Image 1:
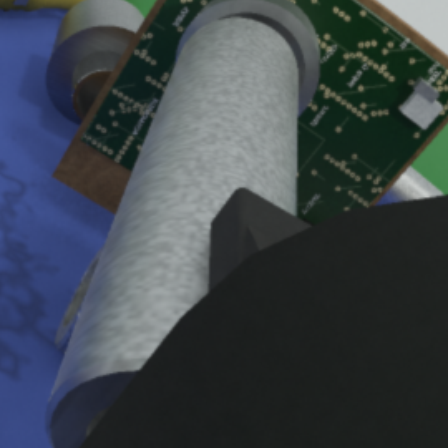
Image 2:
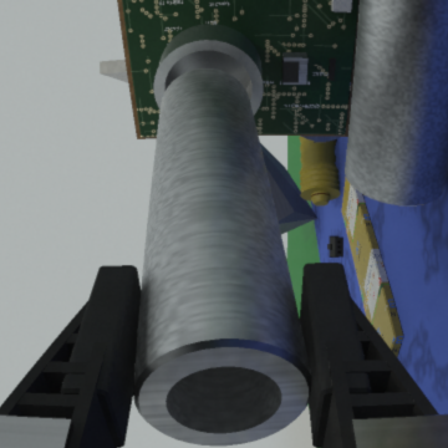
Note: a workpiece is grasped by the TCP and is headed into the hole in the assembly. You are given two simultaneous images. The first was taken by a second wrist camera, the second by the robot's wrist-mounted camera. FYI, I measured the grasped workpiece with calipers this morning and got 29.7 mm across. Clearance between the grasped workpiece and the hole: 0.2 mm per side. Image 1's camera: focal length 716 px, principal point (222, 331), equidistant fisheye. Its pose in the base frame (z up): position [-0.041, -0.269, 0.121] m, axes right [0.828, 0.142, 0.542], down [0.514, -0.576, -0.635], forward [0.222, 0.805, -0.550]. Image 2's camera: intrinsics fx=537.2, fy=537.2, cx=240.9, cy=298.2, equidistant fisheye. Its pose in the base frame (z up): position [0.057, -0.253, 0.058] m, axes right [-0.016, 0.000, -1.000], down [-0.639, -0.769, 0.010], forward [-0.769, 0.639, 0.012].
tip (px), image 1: (237, 74)
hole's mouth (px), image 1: (247, 68)
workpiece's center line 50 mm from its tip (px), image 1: (217, 174)
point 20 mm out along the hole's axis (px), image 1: (239, 90)
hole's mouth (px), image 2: (208, 90)
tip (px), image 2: (205, 109)
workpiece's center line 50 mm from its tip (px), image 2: (210, 189)
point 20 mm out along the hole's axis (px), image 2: (205, 117)
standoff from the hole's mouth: 0.0109 m
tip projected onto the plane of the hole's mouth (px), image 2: (207, 95)
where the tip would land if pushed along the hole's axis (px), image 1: (241, 63)

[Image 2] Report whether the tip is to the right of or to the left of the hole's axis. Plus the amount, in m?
left, 0.0001 m

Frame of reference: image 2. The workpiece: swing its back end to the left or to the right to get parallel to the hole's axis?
left

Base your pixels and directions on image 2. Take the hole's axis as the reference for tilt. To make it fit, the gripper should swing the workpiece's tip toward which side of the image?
Right

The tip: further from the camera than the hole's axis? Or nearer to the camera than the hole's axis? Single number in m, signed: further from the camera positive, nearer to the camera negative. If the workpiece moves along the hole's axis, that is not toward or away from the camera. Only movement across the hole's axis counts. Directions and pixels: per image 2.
0.0020

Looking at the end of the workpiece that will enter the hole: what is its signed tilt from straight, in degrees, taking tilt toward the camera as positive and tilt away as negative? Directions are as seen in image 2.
-5°

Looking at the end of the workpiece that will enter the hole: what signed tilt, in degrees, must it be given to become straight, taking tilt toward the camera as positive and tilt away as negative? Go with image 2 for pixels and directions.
5°

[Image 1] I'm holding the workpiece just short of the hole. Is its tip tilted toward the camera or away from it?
Toward the camera.

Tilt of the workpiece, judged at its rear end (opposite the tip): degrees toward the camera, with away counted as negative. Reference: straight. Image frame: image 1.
-6°
